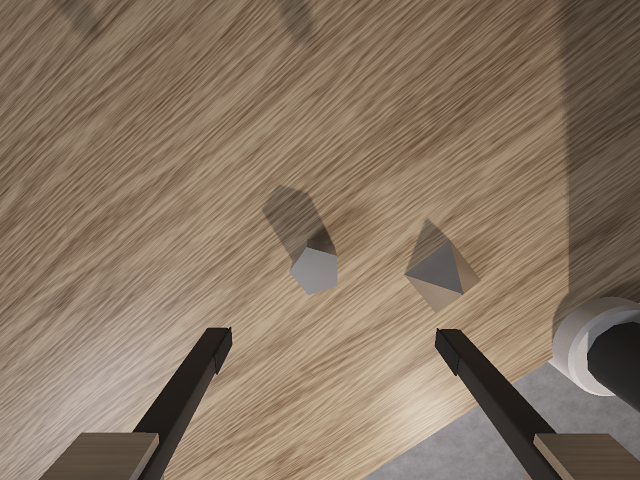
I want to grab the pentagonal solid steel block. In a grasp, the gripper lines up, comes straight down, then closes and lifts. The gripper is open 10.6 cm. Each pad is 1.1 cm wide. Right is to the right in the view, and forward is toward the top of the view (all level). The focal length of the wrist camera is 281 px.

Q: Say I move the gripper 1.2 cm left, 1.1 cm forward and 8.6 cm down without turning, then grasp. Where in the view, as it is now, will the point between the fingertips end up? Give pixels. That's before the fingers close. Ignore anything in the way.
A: [312, 265]

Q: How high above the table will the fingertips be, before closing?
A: 1.6 cm

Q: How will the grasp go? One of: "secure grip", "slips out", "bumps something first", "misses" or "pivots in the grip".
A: secure grip

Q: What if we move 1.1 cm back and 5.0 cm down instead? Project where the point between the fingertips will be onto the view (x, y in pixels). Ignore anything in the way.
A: [329, 311]

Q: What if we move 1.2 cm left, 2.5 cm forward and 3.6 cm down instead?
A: [312, 269]
